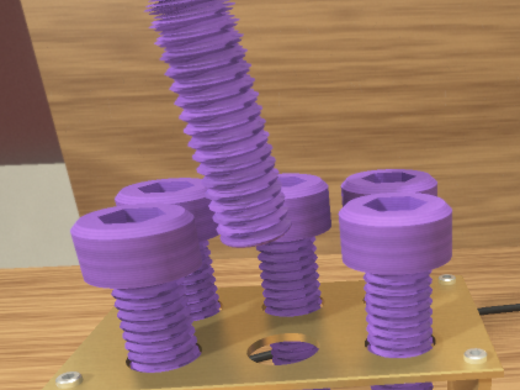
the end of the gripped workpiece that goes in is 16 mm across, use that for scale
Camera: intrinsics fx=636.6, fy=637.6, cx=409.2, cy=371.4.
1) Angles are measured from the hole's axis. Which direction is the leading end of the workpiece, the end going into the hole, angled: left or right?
right
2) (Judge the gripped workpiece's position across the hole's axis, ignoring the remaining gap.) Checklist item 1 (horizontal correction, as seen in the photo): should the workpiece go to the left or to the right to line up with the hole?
Right
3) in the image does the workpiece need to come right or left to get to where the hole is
right
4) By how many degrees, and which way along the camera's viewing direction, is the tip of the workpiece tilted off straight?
6° away from the camera
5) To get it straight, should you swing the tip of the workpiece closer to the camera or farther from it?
closer
